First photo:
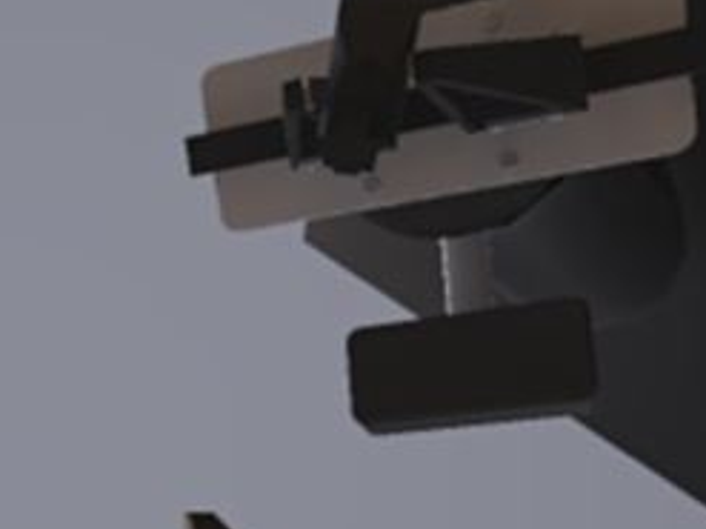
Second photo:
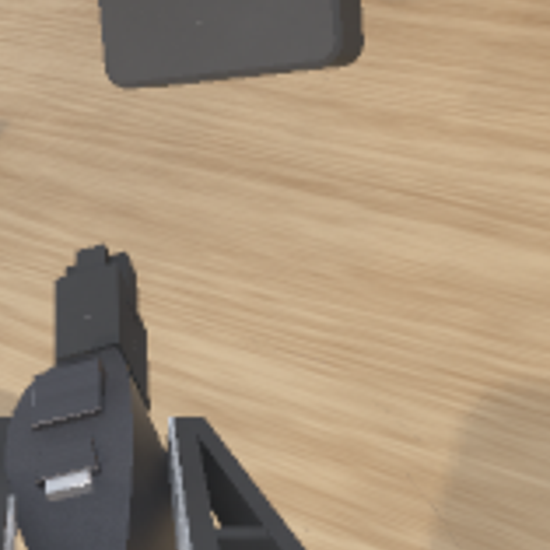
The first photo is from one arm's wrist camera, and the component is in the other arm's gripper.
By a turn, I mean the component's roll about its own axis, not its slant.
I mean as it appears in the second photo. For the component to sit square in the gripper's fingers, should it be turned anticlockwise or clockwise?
clockwise
